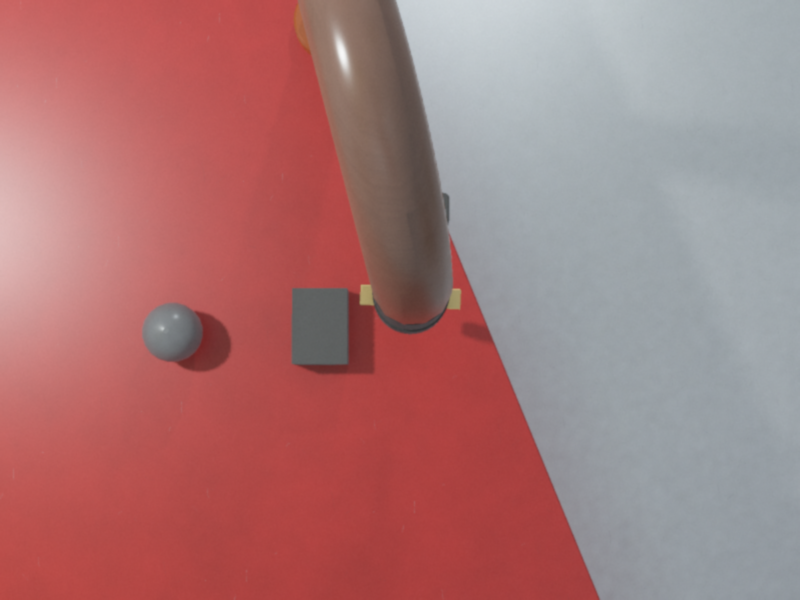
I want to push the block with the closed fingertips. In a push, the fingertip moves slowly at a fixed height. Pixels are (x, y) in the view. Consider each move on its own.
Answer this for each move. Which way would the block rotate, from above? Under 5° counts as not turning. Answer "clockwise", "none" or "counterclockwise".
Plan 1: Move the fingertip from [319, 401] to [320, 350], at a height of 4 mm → none
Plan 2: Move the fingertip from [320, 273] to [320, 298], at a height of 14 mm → none
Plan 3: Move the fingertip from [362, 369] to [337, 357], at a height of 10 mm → clockwise
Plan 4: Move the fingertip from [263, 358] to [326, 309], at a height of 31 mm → clockwise
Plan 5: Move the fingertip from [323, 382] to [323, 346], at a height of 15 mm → none
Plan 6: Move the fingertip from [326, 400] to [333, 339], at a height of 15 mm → counterclockwise
